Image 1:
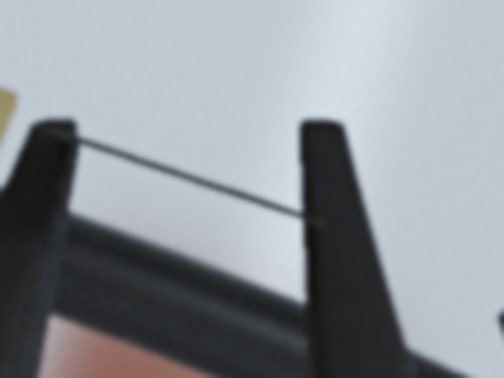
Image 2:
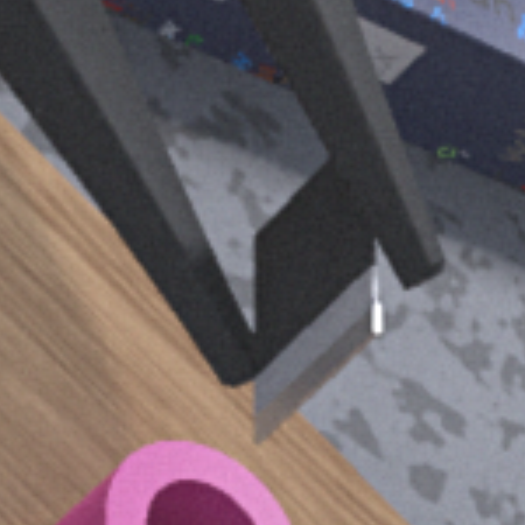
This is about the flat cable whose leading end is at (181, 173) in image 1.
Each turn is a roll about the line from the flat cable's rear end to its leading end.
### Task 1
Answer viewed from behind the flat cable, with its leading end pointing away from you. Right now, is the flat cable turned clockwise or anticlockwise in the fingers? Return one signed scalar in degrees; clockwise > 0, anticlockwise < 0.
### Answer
+17
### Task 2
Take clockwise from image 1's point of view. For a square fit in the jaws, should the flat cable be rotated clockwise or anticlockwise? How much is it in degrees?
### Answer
17° anticlockwise
